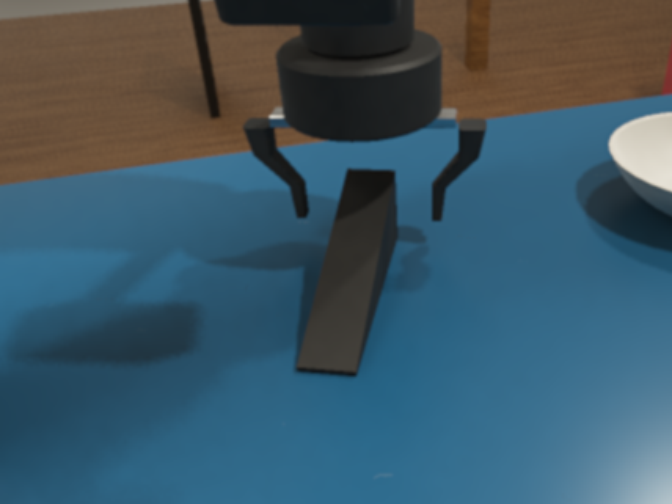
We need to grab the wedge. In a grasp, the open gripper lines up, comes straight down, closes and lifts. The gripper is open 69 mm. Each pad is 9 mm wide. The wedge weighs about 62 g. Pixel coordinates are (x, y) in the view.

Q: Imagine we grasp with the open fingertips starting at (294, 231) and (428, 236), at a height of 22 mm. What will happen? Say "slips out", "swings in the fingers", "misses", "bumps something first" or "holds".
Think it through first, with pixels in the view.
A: Way in: clear.
The fingers overlap it by 10 mm from their tips.
Width at the pads: 26 mm
Once gripped, the pads press on it head-on.
Weight: about 62 g
Center of mass: (359, 253), 6 mm horizontally from the middle of where it's gripped
The pads can hold that.
Answer: holds
